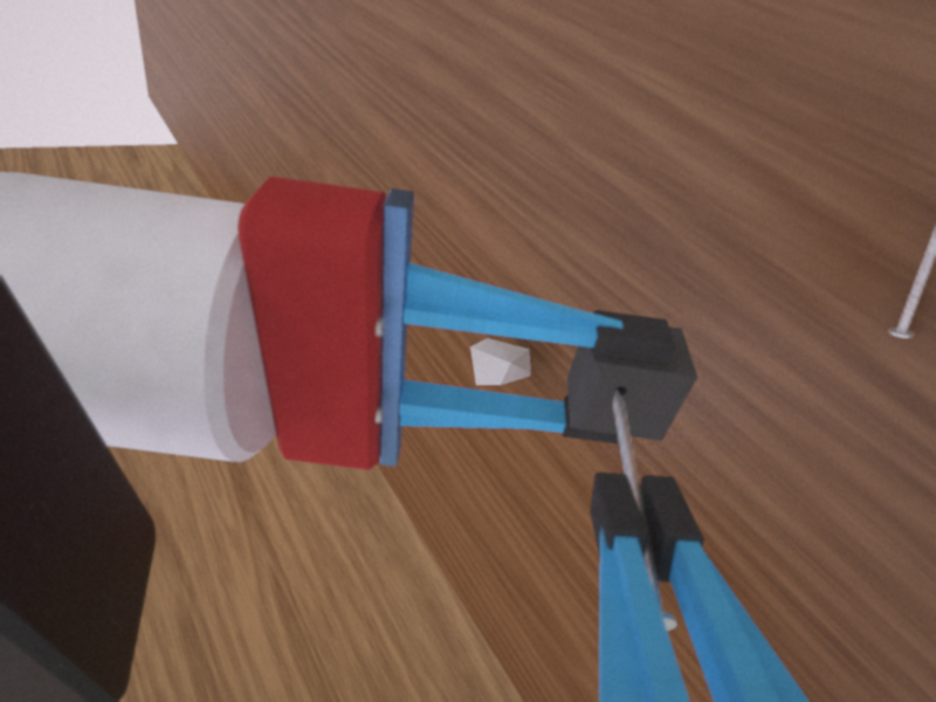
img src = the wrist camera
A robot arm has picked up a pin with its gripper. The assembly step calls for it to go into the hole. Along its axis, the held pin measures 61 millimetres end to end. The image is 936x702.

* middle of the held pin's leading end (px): (616, 390)
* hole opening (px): (620, 391)
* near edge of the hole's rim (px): (619, 386)
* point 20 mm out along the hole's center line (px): (630, 449)
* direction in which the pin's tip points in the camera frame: [0.07, -0.68, 0.73]
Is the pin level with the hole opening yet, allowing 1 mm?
yes
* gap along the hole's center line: 1 mm
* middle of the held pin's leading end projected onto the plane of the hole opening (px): (616, 388)
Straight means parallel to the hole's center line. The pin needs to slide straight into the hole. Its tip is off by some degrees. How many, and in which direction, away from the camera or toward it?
2 degrees, toward the camera.
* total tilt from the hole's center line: 2 degrees
